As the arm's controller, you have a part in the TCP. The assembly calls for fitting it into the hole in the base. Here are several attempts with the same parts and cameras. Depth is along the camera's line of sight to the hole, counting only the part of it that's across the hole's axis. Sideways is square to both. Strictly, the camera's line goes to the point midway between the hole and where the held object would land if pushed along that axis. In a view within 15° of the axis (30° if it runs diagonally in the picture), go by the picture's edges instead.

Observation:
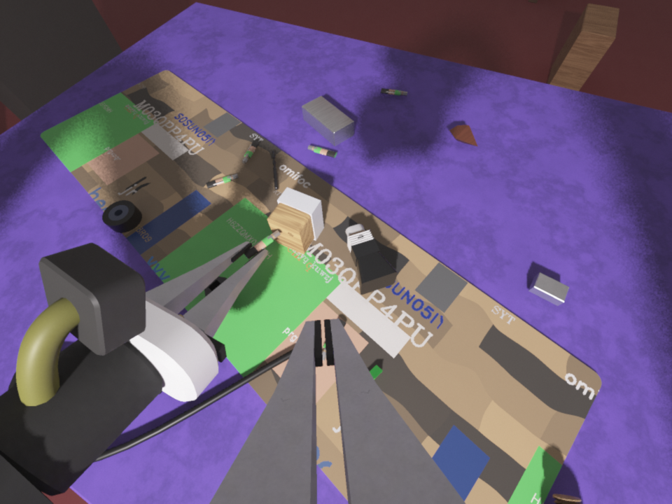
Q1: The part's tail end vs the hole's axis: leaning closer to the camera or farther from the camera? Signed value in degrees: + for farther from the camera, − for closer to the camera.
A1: +11

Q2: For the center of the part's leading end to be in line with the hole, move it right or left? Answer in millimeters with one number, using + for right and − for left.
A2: +9.9

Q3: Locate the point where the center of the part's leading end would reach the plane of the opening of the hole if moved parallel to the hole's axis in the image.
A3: (280, 229)

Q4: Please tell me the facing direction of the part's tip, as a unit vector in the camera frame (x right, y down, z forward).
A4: [0.75, -0.60, 0.28]

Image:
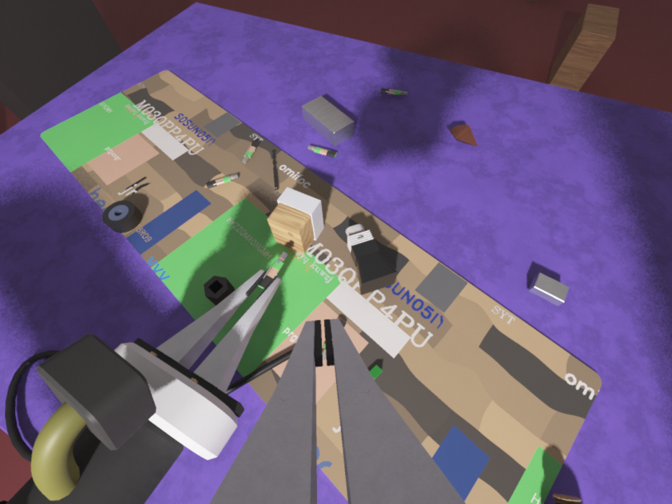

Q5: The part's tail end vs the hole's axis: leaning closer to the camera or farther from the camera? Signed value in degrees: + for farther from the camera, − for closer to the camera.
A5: 0

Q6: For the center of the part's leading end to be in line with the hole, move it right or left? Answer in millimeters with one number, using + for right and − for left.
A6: -5.7

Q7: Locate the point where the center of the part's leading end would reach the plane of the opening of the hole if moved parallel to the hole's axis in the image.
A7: (296, 236)

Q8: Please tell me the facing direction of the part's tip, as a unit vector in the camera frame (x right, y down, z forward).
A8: [0.46, -0.78, 0.42]
